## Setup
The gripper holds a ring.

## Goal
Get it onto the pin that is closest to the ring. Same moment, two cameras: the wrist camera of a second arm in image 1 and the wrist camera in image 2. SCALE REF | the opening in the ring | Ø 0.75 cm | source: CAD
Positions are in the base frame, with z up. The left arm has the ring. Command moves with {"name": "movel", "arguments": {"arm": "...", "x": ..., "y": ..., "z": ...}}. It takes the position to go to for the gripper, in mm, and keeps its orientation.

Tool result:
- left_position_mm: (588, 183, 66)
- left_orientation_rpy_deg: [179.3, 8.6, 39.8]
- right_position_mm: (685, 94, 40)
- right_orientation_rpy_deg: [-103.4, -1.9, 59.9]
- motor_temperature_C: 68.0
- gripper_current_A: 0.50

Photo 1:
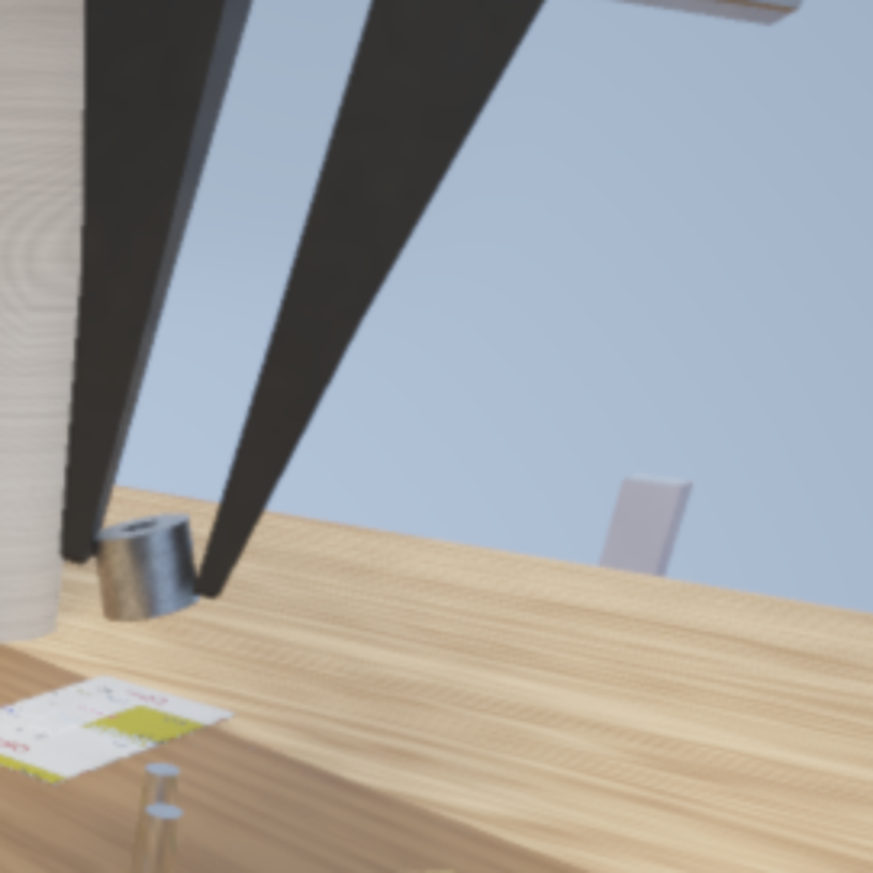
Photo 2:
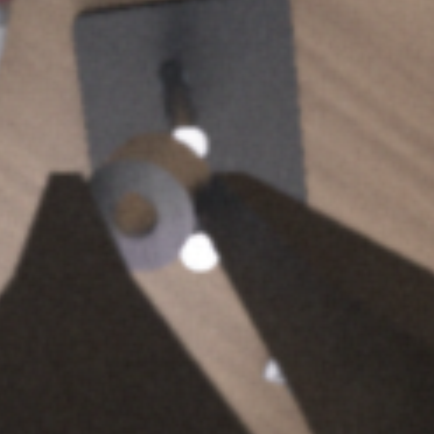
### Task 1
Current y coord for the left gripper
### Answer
183 mm
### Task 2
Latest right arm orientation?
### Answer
[-103.4, -1.9, 59.9]
